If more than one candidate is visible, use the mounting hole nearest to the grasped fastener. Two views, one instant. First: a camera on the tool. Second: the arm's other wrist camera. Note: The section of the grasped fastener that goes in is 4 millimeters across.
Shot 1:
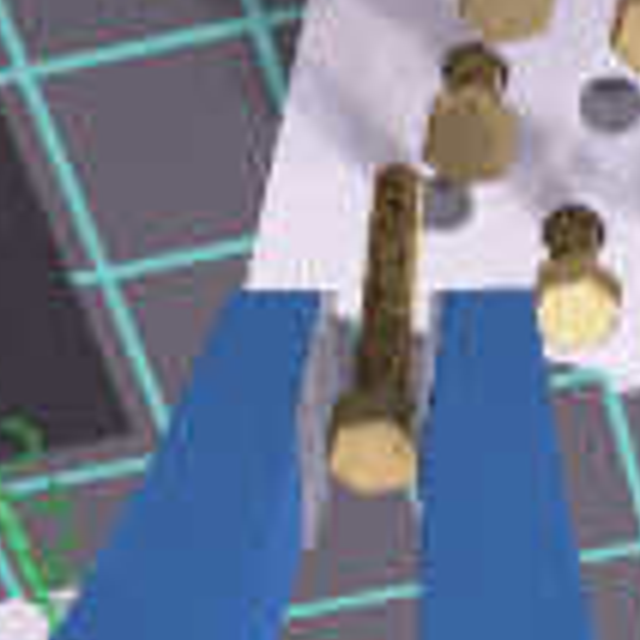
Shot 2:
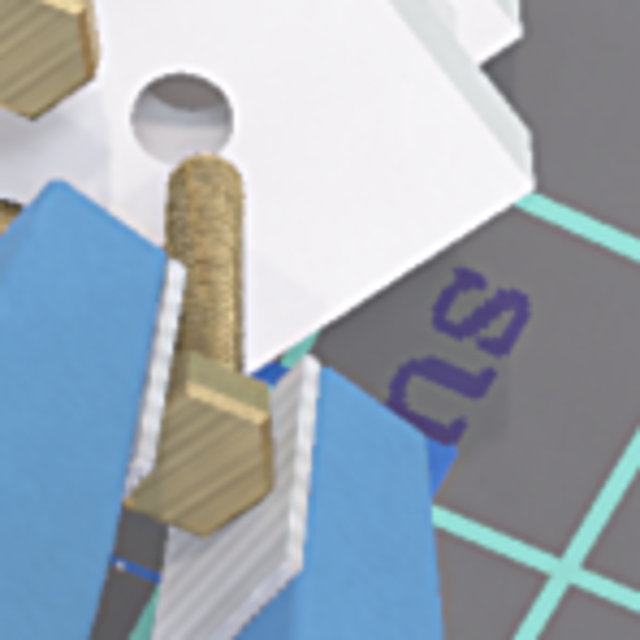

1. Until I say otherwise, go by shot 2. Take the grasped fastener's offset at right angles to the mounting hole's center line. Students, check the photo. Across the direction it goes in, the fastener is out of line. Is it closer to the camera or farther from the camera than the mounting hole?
Farther

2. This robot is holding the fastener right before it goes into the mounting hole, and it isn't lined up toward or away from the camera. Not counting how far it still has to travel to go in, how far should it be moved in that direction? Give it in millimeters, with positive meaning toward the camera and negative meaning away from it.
+3.4 mm

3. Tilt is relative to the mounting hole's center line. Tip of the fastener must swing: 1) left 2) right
2

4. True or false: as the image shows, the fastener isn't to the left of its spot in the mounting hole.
True

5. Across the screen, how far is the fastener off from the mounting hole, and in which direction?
1.6 mm to the right

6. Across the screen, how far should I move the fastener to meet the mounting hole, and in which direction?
1.6 mm to the left

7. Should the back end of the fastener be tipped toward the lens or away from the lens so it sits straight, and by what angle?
Away from the lens, 5°

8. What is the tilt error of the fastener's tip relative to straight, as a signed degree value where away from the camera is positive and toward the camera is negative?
+5°

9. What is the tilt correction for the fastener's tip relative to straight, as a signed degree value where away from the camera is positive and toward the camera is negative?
-5°
